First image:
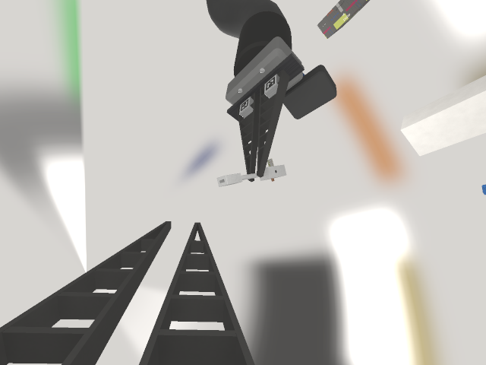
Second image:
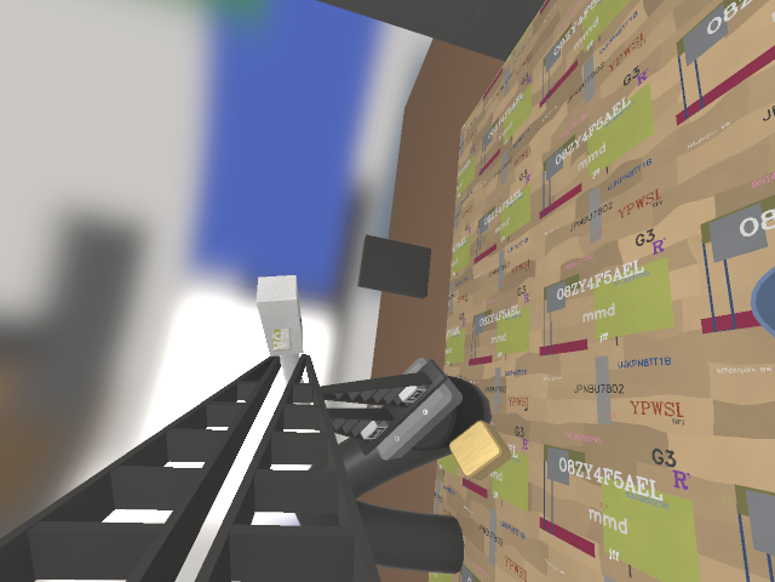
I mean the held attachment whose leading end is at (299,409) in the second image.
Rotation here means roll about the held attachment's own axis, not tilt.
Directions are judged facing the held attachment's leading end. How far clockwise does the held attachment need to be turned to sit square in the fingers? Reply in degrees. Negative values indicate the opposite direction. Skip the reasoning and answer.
-9.1
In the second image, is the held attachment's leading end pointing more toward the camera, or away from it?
away
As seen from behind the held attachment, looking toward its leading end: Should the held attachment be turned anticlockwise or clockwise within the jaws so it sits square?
clockwise
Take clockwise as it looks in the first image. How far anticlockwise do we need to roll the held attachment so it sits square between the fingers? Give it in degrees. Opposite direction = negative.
+9.1
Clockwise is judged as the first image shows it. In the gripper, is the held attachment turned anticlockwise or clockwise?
clockwise
